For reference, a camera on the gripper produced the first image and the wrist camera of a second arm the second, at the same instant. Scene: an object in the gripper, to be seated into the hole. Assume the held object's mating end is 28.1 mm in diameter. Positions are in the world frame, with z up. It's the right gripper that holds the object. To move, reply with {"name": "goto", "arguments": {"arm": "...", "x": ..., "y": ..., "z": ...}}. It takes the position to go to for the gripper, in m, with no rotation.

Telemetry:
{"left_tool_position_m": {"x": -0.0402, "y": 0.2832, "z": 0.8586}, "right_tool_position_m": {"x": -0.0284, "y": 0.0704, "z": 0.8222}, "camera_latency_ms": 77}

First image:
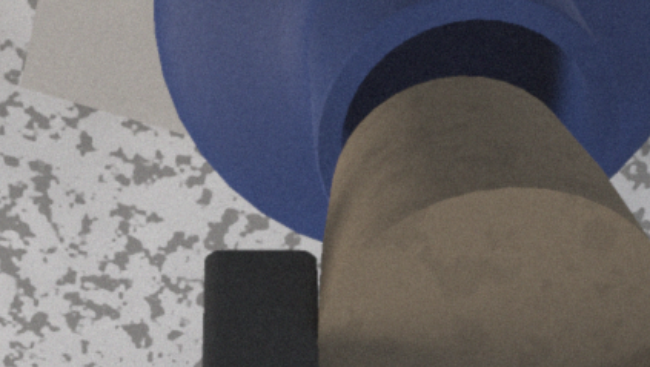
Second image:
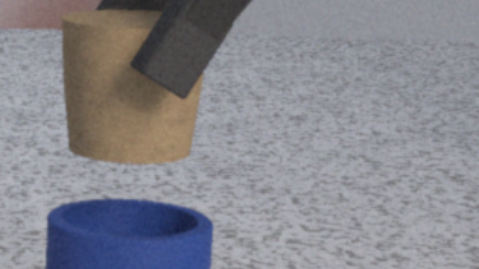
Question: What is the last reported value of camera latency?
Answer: 77 ms
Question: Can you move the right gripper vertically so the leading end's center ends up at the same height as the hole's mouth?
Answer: {"name": "goto", "arguments": {"arm": "right", "x": -0.0284, "y": 0.0704, "z": 0.8067}}
